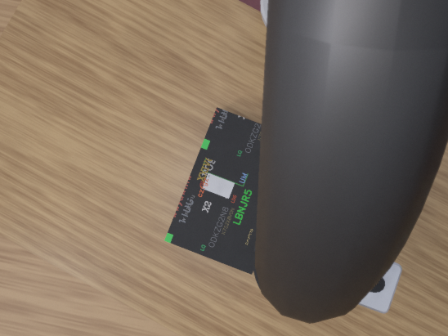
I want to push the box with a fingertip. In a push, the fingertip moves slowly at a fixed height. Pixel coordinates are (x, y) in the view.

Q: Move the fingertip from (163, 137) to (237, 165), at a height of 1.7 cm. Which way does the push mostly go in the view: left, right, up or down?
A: right

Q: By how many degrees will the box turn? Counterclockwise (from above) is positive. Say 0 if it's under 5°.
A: -18
